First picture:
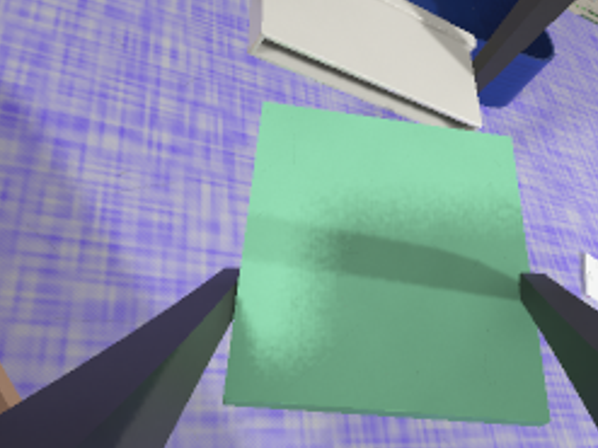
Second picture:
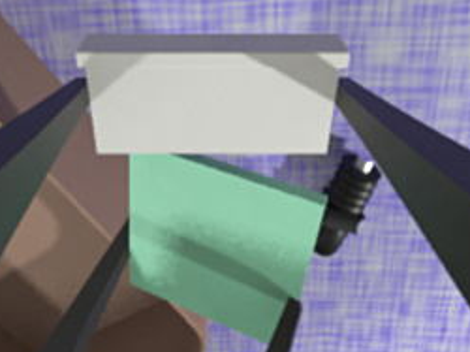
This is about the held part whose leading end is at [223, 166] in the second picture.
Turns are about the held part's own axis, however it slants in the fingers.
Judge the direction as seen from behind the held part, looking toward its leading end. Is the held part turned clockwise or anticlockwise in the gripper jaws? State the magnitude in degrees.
11° clockwise

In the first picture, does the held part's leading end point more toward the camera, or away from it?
Away
